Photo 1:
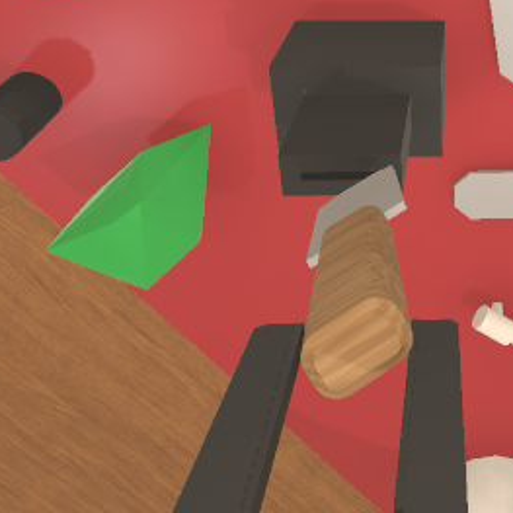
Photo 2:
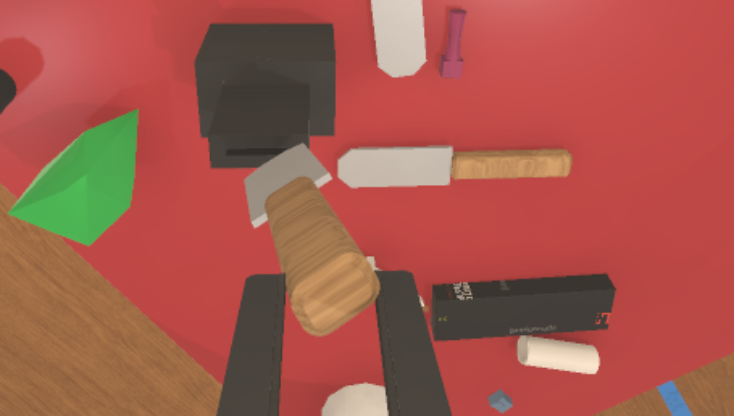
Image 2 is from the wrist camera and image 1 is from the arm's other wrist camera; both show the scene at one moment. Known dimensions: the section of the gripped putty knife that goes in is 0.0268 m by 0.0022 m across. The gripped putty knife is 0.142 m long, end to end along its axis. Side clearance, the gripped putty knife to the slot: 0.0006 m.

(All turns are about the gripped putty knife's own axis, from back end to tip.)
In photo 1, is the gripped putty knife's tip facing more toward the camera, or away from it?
away
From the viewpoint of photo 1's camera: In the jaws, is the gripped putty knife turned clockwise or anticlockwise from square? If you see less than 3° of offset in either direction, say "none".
anticlockwise
